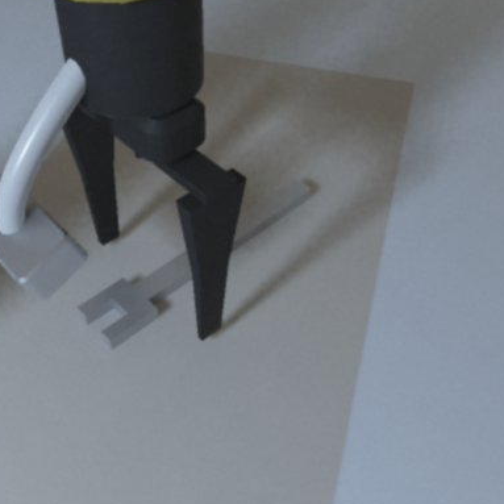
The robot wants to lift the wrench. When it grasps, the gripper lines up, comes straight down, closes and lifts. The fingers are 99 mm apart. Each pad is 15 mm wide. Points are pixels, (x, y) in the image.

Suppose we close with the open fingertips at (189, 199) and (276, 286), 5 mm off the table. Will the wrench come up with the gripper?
Yes.
